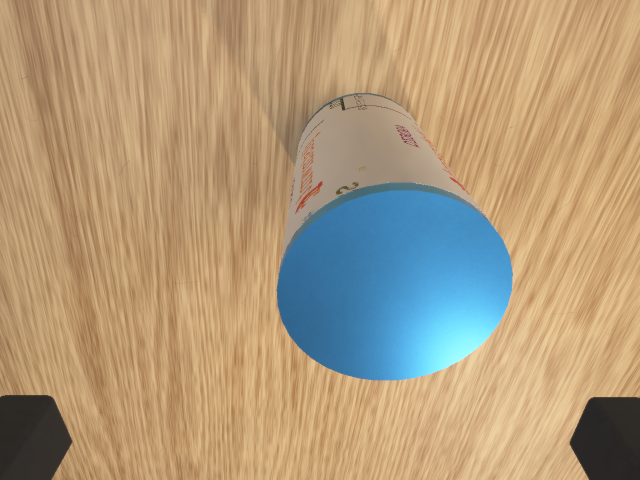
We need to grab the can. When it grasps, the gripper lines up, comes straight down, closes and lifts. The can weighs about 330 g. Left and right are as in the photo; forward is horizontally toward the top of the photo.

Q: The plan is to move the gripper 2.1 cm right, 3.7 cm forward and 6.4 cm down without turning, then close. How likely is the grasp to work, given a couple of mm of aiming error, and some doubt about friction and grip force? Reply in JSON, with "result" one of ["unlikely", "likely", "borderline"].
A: {"result": "unlikely"}

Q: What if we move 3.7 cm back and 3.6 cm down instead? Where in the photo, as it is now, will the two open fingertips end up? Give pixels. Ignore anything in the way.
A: (154, 401) and (484, 402)

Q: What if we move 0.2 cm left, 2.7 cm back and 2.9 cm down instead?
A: (133, 395) and (492, 396)

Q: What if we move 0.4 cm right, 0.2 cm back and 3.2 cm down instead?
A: (141, 325) and (528, 326)

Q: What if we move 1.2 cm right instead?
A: (123, 419) and (635, 421)

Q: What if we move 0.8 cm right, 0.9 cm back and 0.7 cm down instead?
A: (125, 418) and (584, 419)
